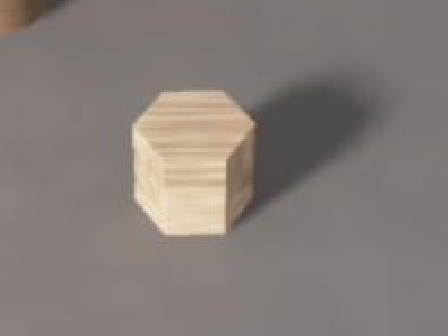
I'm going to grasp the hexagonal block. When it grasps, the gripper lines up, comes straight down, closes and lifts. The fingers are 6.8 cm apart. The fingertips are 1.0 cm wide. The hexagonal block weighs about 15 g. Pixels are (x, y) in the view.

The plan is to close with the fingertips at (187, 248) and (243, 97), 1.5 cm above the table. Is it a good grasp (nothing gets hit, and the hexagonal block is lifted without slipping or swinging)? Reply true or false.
true
